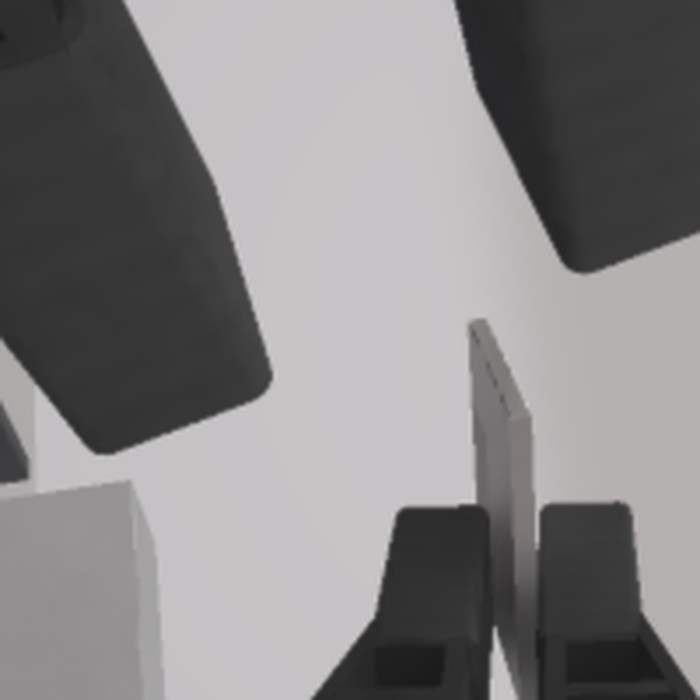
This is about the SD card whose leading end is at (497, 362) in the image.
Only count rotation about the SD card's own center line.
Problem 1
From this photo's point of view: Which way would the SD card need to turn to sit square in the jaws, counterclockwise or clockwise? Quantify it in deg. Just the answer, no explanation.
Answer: 12° clockwise
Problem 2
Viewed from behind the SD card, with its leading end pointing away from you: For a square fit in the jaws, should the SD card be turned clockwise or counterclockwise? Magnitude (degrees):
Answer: 12° counterclockwise
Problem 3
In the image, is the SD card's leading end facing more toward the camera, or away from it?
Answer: Toward
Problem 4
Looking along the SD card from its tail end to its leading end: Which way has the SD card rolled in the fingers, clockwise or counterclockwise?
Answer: Clockwise
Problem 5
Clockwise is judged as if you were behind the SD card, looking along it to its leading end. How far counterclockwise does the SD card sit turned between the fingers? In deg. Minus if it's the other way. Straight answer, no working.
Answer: -12
